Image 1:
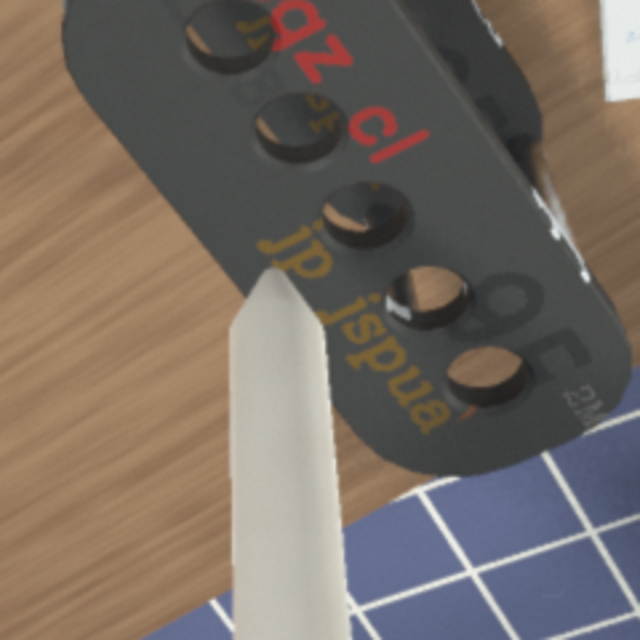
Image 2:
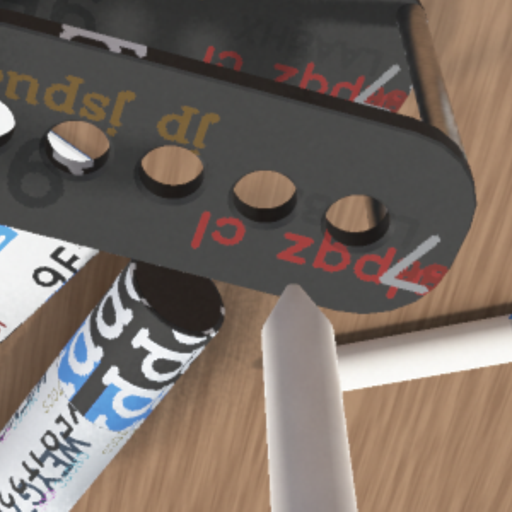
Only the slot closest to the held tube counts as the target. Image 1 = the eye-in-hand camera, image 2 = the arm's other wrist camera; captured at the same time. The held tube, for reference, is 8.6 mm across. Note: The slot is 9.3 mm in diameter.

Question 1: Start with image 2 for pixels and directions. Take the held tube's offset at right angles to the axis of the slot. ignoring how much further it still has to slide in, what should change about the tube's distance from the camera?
make it farther
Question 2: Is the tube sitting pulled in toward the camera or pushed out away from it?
Pulled in toward the camera, 3 mm.
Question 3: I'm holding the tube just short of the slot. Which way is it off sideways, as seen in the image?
Right.
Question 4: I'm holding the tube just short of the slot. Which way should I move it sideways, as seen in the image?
Left.
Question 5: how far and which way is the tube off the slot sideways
3 mm right
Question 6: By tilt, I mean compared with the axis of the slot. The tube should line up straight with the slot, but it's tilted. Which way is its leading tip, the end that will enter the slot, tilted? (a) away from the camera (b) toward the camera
a
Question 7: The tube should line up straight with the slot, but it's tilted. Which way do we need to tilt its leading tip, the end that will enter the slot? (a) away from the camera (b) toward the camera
b
